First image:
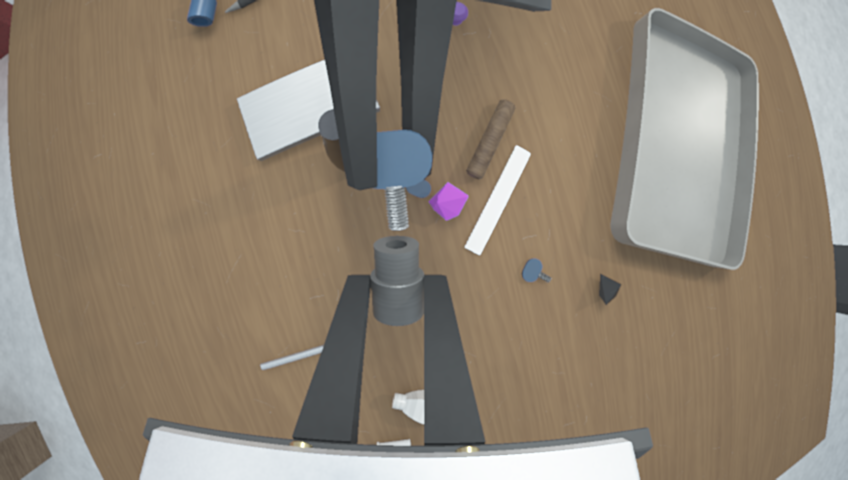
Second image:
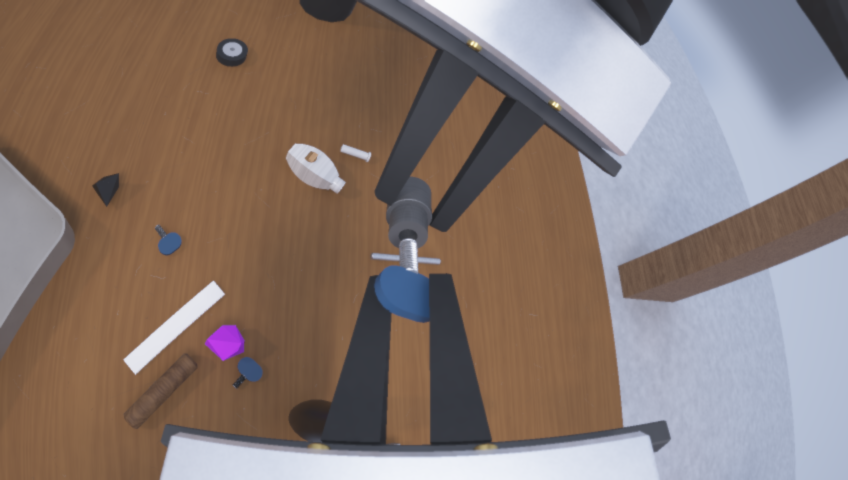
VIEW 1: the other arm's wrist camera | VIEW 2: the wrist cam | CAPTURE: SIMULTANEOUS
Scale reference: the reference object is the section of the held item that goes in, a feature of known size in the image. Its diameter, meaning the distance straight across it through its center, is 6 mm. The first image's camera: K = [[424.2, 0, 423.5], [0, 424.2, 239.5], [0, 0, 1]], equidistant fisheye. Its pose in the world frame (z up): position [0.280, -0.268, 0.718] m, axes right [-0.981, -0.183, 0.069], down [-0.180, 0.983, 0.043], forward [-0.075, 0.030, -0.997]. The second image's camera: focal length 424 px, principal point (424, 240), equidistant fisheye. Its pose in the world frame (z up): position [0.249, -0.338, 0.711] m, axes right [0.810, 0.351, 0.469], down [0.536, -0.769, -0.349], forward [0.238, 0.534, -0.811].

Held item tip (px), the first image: (398, 227)
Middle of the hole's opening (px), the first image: (396, 244)
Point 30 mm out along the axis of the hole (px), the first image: (393, 144)
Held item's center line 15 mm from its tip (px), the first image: (393, 176)
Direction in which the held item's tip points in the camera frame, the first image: [0.08, 0.93, 0.35]
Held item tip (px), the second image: (408, 244)
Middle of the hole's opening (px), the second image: (408, 236)
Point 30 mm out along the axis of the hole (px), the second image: (405, 305)
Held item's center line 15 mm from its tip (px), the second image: (409, 281)
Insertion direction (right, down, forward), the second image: [0.00, -0.69, 0.73]
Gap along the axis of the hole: 0.0062 m
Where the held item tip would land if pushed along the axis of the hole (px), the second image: (408, 231)
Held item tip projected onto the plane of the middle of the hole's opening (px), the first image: (399, 246)

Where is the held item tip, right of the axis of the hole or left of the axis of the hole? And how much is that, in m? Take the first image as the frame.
0.0008 m right

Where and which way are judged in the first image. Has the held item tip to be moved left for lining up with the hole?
Yes

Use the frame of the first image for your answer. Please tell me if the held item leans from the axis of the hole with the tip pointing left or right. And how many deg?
4.3° right

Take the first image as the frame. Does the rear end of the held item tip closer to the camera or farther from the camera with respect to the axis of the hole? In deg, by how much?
2.5° farther

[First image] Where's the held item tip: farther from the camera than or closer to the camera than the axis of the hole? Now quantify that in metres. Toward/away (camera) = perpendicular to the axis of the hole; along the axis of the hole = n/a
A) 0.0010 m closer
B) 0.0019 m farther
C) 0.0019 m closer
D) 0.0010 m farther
C

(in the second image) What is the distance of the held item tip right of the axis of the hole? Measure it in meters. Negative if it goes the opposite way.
0.0001
